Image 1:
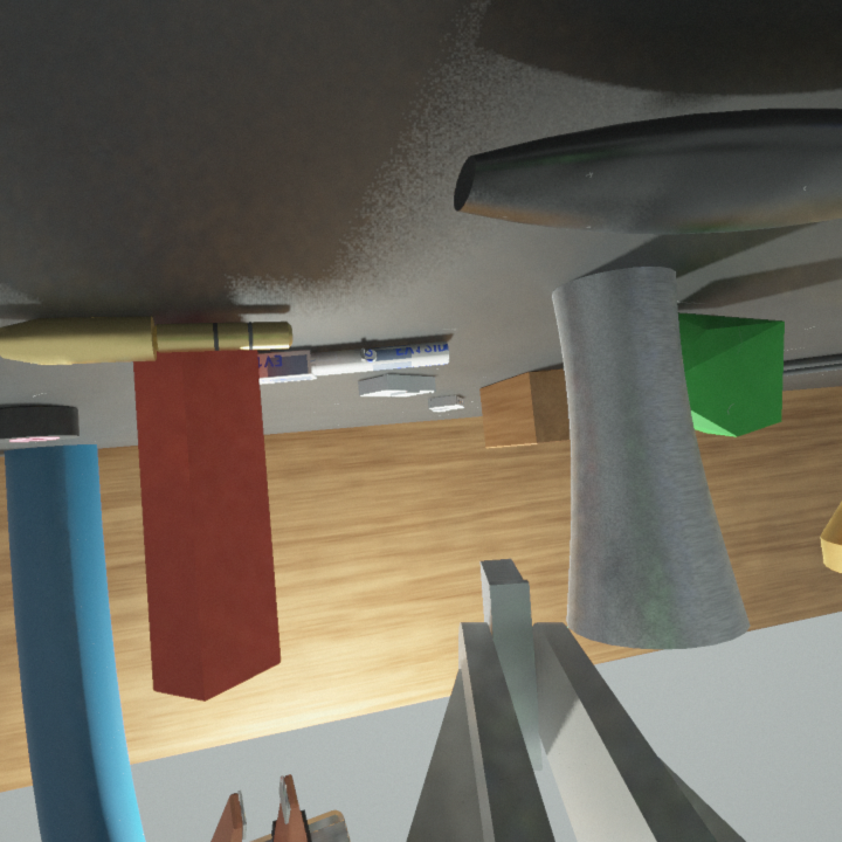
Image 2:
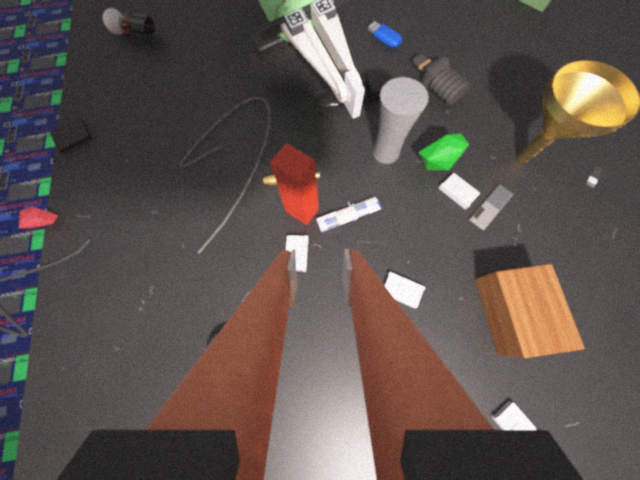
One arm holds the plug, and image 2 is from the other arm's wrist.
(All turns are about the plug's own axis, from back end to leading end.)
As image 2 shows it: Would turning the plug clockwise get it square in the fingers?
No
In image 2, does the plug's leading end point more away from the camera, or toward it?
Toward
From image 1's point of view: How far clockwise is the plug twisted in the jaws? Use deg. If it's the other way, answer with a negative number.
-4
